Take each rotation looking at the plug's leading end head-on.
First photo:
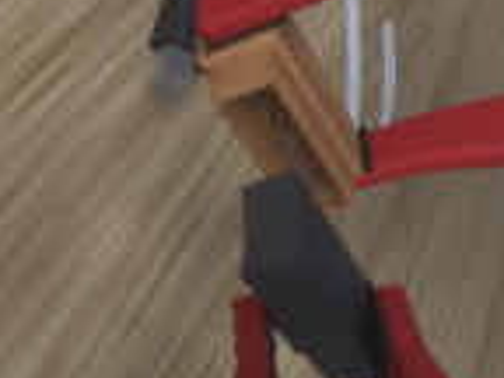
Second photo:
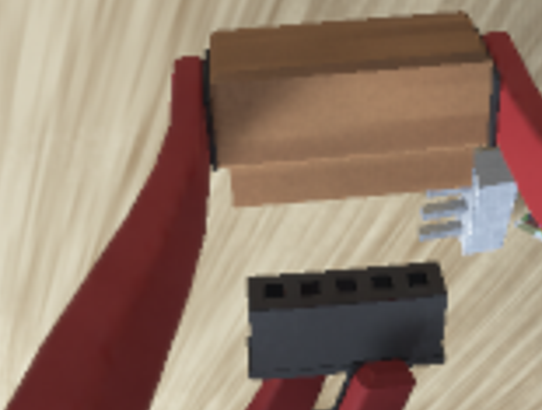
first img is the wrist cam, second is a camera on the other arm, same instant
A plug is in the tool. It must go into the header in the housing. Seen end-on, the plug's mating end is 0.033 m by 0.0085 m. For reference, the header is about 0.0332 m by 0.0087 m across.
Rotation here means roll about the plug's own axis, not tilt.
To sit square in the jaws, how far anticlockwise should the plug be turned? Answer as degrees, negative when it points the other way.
24.2
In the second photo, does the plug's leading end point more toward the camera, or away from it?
toward
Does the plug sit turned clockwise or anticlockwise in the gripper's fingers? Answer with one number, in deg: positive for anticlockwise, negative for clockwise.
-24.2
